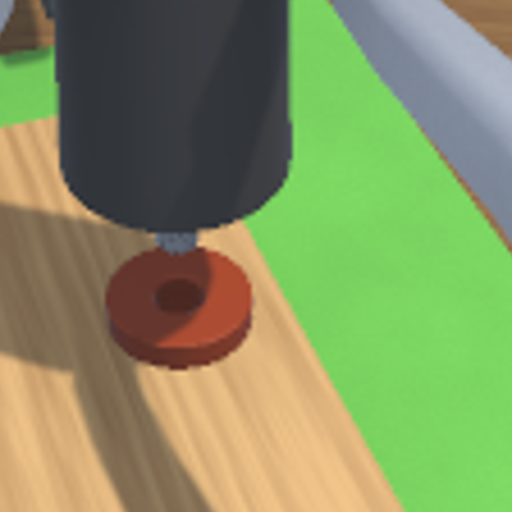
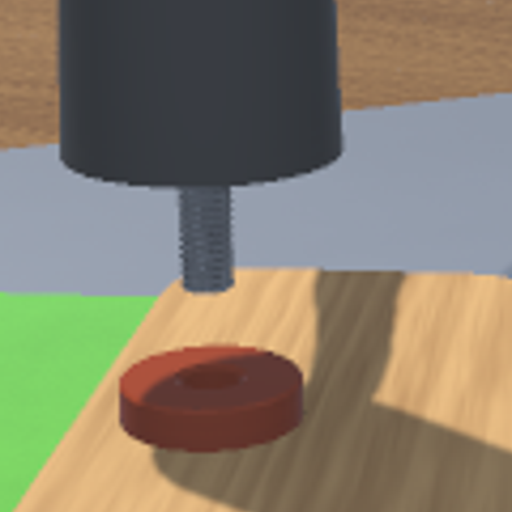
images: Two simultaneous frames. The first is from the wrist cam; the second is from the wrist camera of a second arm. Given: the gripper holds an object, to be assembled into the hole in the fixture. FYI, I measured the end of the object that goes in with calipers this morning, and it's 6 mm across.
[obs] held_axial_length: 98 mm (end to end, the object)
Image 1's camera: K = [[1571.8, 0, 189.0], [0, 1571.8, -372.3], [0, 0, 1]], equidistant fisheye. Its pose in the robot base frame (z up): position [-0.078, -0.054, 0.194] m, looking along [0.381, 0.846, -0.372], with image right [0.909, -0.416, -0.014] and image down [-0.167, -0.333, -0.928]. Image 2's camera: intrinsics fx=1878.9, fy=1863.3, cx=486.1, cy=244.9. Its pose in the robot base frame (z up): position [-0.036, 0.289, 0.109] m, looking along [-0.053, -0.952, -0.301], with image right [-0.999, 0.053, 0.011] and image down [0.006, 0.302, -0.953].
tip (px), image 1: (177, 239)
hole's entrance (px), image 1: (178, 293)
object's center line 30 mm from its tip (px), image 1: (172, 69)
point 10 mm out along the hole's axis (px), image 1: (177, 243)
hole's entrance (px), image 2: (211, 375)
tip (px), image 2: (208, 286)
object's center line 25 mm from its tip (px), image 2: (200, 67)
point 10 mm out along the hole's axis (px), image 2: (208, 292)
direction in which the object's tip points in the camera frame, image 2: [-0.01, 0.95, 0.30]
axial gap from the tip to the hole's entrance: 10.7 mm
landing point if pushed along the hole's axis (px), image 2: (211, 375)
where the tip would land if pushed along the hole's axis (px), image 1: (178, 293)
